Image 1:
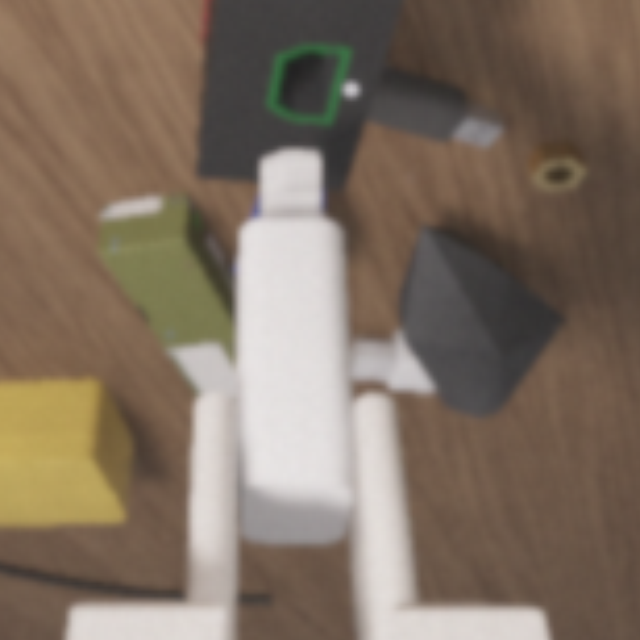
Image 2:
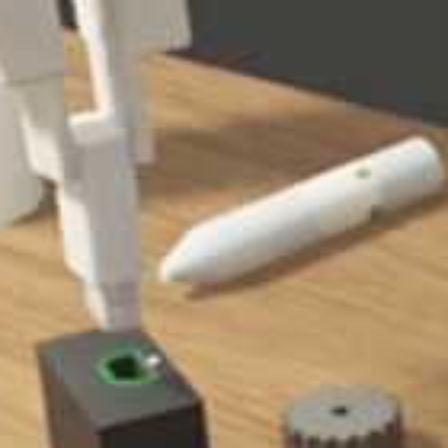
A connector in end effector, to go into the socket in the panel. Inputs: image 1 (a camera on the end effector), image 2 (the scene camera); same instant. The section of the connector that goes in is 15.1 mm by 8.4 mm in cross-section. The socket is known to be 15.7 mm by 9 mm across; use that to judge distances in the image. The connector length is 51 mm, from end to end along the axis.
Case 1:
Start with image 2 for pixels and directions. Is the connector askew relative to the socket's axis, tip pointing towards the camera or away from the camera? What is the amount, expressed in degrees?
1° towards
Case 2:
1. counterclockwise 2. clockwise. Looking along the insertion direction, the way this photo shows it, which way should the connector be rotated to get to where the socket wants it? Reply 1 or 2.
2
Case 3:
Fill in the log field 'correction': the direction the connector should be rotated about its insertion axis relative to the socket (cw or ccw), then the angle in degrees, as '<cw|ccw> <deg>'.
cw 6
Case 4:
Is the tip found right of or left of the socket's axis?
left
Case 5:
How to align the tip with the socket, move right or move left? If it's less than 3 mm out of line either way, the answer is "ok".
ok
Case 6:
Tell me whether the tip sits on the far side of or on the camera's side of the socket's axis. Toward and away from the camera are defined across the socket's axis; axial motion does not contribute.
camera's side
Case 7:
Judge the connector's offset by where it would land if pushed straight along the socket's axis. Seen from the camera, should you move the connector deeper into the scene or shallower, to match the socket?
Deeper
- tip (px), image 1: [288, 181]
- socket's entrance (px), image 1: [306, 84]
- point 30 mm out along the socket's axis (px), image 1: [311, 241]
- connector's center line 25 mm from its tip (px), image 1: [291, 326]
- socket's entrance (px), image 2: [125, 368]
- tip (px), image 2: [114, 319]
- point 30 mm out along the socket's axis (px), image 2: [111, 260]
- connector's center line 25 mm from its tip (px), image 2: [101, 227]
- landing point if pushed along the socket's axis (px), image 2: [122, 377]
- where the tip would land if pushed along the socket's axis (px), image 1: [287, 101]
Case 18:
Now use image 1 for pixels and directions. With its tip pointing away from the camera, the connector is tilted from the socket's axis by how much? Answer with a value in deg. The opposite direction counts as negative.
0
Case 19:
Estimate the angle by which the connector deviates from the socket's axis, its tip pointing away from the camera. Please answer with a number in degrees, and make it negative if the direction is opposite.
0
